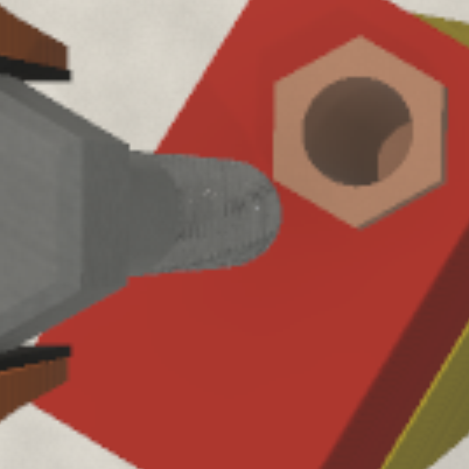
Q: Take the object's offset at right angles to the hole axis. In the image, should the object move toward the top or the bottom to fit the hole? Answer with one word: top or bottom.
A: top
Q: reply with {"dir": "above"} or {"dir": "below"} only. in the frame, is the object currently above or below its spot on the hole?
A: {"dir": "below"}
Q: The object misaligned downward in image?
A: Yes
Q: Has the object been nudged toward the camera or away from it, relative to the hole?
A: Away from it
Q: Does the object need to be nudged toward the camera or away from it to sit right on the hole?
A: Toward it
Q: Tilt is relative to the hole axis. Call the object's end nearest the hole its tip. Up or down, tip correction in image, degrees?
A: Down 4°
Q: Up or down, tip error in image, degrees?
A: Up 4°
